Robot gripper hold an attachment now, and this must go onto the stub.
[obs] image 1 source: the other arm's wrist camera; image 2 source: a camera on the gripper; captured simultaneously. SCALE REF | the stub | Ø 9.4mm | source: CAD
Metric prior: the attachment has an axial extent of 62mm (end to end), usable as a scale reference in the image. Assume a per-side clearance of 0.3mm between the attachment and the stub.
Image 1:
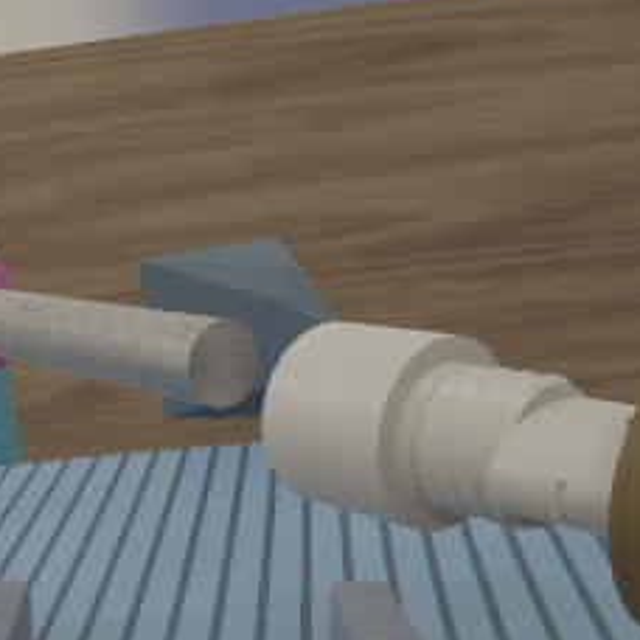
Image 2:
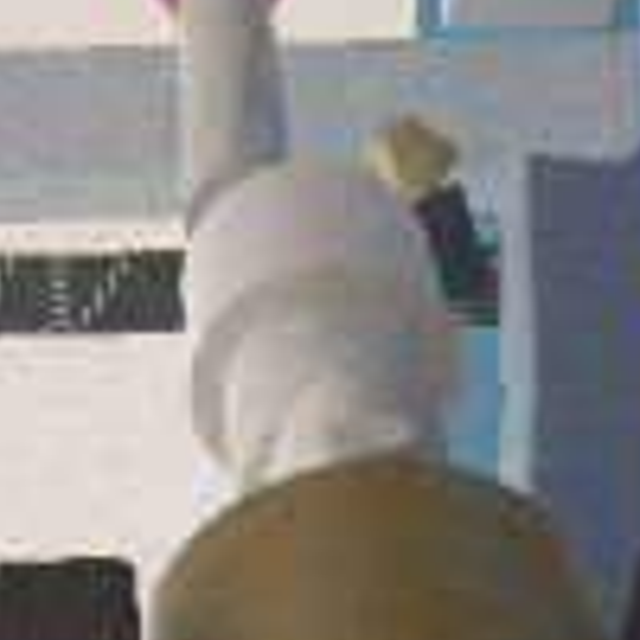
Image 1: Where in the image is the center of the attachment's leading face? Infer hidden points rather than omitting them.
[327, 412]
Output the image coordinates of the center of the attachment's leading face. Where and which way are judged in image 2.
[306, 276]
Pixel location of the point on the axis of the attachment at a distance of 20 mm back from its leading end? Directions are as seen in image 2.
[331, 430]
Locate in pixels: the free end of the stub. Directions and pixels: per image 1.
[224, 364]
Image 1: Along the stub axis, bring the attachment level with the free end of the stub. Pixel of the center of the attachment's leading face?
[247, 395]
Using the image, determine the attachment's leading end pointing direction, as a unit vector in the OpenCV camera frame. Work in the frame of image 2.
[-0.02, -0.66, 0.75]
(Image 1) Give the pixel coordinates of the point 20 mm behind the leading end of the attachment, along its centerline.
[488, 443]
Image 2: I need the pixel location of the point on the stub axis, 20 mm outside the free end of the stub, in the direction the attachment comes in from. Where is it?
[255, 360]
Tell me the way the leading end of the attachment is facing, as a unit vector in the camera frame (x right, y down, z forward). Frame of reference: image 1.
[-0.61, -0.21, 0.77]
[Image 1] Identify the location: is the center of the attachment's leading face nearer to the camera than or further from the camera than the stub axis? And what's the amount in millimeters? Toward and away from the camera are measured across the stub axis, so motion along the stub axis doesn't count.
3.8 mm further
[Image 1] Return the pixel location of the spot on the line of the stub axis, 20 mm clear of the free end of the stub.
[353, 387]
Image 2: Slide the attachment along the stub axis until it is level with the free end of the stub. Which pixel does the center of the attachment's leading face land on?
[293, 191]
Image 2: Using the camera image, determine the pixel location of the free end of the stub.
[243, 221]
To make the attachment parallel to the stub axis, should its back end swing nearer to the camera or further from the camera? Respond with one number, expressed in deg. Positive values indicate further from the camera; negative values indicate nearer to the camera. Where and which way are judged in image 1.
-2
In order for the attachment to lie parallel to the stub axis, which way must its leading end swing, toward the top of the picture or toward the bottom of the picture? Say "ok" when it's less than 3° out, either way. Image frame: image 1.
ok
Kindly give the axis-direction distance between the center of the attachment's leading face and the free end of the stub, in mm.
13.1
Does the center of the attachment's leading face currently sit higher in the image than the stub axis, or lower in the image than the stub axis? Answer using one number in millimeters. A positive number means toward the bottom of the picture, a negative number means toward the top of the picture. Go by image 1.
2.8
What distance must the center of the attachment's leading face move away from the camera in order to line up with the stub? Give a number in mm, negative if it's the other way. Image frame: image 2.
2.0
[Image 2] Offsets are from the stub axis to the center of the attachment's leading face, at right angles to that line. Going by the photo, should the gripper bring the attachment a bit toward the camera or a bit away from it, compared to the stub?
A bit away from the camera, 2.0 mm.
